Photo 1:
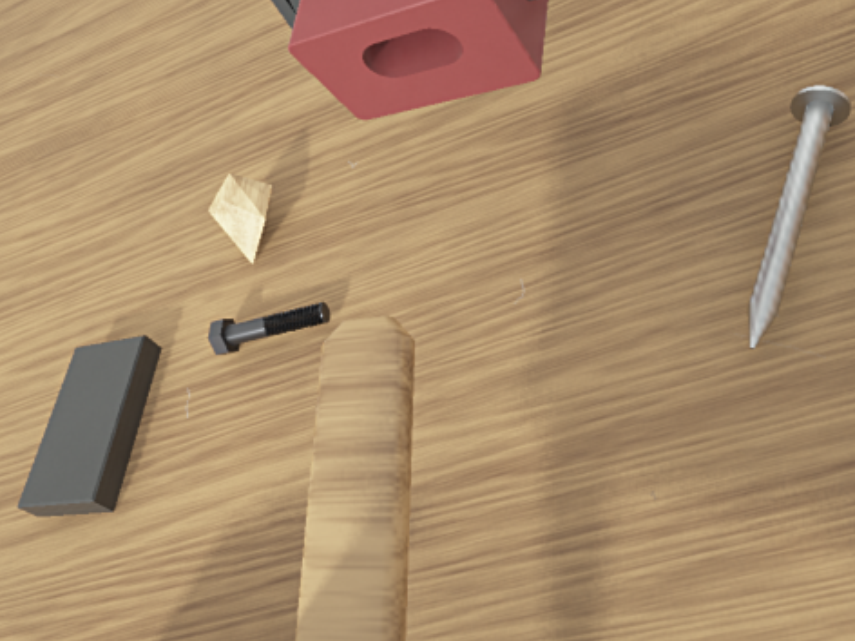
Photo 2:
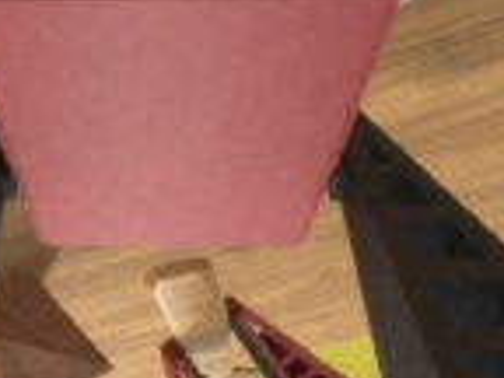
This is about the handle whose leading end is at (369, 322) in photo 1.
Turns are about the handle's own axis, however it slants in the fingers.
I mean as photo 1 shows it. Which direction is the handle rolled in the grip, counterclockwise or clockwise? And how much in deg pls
Counterclockwise, 23°

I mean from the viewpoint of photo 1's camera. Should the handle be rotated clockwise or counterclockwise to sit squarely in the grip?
Clockwise
